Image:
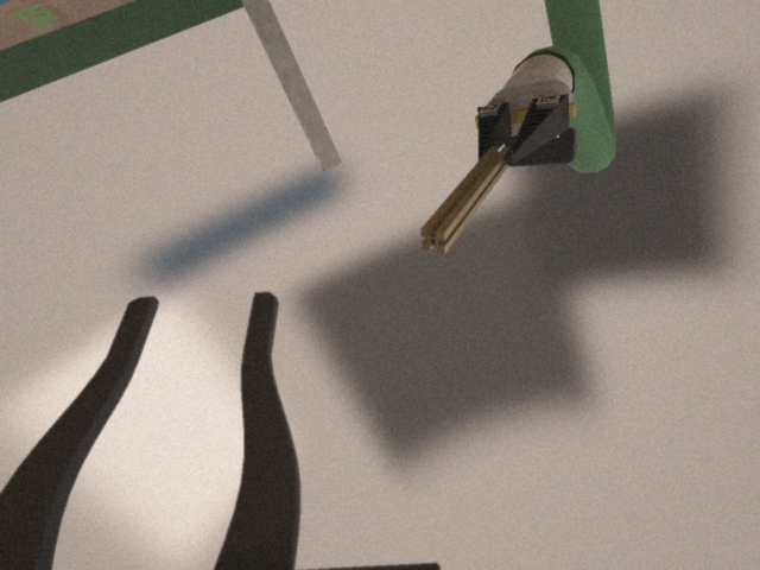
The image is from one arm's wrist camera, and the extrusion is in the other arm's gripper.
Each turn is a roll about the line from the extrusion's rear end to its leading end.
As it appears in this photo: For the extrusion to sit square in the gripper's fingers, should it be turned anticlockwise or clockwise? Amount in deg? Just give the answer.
9° anticlockwise
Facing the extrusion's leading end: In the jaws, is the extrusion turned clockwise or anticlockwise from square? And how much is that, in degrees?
9° clockwise
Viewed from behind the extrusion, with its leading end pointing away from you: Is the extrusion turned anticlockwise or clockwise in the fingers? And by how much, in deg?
9° anticlockwise
